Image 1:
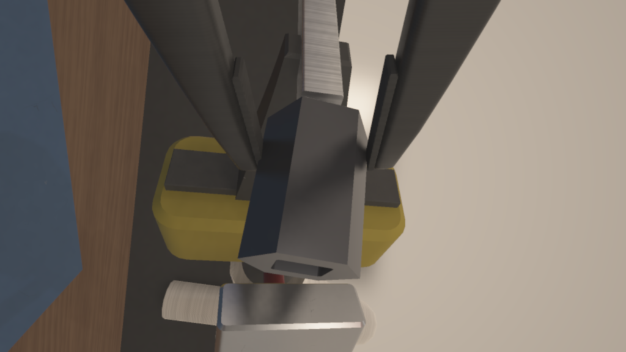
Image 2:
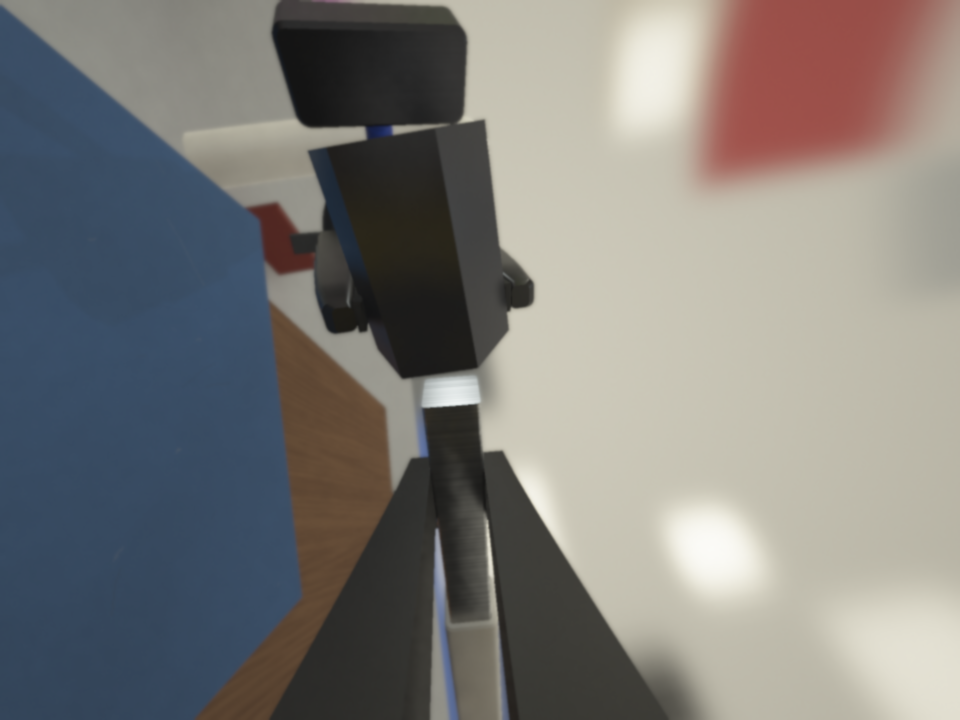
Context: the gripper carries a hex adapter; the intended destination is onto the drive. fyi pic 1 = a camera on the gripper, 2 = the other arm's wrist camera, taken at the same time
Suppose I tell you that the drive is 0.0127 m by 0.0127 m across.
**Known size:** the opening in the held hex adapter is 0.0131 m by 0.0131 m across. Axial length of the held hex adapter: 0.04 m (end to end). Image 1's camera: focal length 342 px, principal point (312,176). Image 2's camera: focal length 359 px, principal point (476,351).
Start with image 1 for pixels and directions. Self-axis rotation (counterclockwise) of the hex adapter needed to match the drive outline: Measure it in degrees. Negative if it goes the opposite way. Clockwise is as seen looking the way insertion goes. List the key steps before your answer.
Across its leading end, its midline runs from (271,117) to (365,139)
Matched to the drive, that would run from (270,119) to (365,138)
So it's rolled about 3° clockwise
So: 3

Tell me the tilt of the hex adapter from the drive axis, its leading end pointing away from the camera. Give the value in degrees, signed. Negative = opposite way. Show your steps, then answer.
Leading end at (319,128)
30 mm back along its center line: (305,229)
If it were straight, that would be at (321,225)
The difference has a component of 5.3 px away from the camera
At about 1.66 px/mm, that's 5.3 / 1.66 = 3.2 mm
Its rear end leans asin(3.2 / 30) = 6° that way, so its leading end points towards the camera
So: -6

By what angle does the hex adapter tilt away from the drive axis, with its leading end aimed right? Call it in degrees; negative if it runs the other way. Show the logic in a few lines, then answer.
Leading end at (319,128)
30 mm back along its center line: (305,229)
If it were straight, that would be at (321,225)
The difference has a component of 16.6 px left
At about 4.09 px/mm, that's 16.6 / 4.09 = 4.1 mm
Its rear end leans asin(4.1 / 30) = 8° that way, so its leading end points right
So: 8

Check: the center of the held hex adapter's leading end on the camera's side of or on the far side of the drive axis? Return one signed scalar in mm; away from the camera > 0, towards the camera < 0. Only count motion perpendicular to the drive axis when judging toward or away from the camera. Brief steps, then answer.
Image 1: leading end at (319,128), drive at (319,107)
Image 2: leading end at (443,341), drive at (451,390)
Let g be the gap along the axis, d the offset away from image 1's camera, and s the offset to the right in image 1
s ≈ -0.2 mm
In image 1 it looks 5.9 mm out along the axis: 0.73 g + 0.69 d = 5.9
In image 2 it looks 11.0 mm out along the axis: 0.86 g - 0.5 d + 0.09 s = 11.0
Solving: g = 11.0 mm, d = -3.1 mm
So: -3.1

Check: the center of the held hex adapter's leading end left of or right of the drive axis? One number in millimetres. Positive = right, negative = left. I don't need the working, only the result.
-0.2

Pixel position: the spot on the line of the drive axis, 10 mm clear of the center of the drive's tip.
(320,132)

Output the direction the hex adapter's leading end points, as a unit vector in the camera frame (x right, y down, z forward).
[0.12, -0.89, 0.43]

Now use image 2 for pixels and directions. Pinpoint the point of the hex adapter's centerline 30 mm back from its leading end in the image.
(409,197)

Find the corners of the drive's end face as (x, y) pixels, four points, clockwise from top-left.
(424,379), (476,375), (480,403), (420,407)

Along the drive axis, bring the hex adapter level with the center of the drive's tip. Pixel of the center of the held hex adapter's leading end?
(447,384)

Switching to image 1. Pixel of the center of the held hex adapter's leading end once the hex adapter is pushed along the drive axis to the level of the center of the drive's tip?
(318,100)

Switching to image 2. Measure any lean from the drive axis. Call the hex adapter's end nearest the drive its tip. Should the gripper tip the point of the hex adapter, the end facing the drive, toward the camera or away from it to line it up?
Toward the camera

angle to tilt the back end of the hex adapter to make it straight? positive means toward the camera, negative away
-7°

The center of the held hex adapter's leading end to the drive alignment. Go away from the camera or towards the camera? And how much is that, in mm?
towards, 3.0 mm

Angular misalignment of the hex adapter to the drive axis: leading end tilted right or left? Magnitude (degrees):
right, 7°

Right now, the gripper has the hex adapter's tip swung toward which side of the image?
Right
